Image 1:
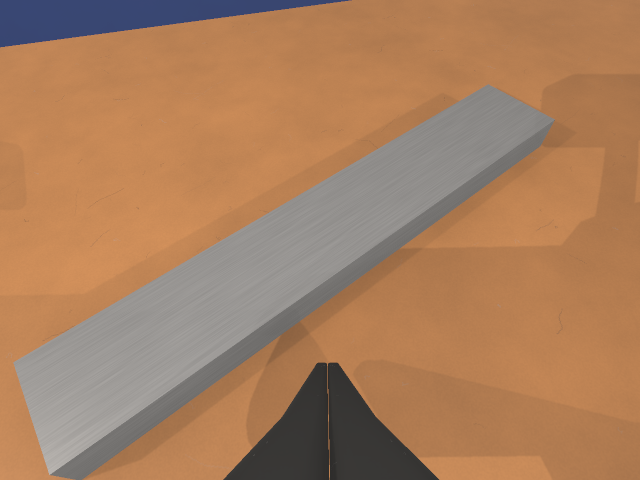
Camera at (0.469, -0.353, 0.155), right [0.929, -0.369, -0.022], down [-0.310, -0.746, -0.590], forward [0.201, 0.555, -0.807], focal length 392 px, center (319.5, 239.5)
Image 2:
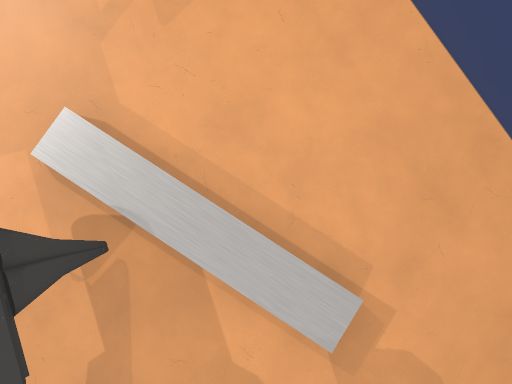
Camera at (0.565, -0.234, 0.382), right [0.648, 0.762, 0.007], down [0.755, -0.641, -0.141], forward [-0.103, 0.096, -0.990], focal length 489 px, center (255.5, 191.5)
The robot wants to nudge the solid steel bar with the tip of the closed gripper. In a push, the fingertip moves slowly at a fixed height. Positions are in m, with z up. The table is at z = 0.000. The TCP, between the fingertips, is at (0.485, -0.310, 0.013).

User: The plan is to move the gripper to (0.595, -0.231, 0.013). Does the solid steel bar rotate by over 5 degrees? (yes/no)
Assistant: yes

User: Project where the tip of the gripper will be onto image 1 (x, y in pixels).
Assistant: (461, 152)

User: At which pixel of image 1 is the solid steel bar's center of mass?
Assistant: (340, 228)

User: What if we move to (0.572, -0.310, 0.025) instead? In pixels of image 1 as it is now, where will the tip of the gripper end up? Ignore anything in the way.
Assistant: (537, 272)

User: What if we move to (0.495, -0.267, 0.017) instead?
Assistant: (309, 260)

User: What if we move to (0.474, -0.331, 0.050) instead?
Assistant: (315, 416)

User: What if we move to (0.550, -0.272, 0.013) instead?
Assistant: (428, 236)
